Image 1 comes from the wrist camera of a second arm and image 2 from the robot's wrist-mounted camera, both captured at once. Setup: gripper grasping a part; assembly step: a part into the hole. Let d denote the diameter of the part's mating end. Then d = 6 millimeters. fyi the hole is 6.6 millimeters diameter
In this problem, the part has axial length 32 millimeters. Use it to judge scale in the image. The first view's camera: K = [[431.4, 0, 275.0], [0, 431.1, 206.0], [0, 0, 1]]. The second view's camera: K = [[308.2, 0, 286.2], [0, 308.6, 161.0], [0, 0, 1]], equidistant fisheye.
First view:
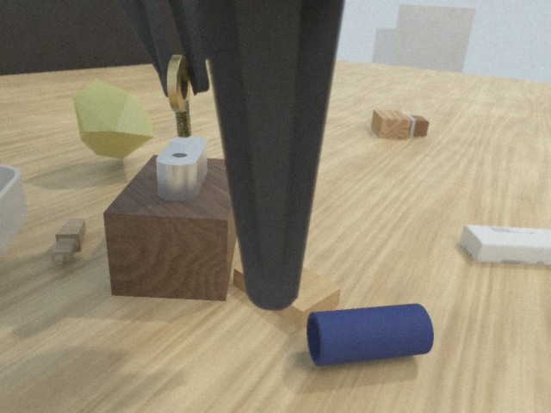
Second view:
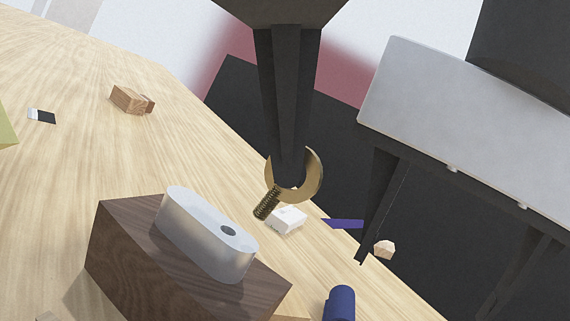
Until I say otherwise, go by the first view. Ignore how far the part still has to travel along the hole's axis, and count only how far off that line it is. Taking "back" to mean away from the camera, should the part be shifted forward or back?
back
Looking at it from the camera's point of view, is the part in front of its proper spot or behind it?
front
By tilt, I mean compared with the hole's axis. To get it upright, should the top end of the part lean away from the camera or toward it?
away
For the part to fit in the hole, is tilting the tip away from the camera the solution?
No
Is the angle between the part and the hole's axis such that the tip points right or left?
right
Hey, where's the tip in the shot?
(184,135)
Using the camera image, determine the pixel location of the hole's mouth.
(179,155)
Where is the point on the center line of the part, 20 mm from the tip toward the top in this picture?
(179,87)
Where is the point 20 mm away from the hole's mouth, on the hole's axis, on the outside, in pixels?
(178,108)
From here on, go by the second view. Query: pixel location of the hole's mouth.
(228,230)
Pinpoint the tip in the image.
(258,215)
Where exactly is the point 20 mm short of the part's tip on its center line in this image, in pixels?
(291,175)
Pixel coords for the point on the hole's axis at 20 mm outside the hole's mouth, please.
(250,185)
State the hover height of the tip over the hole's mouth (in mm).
11
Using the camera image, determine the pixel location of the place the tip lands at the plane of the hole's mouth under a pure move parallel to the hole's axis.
(246,238)
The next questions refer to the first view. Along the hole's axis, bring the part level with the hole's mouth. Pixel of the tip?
(185,160)
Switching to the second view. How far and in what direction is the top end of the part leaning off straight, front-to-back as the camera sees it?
6° toward the camera
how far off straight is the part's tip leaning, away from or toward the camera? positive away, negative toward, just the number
+6°
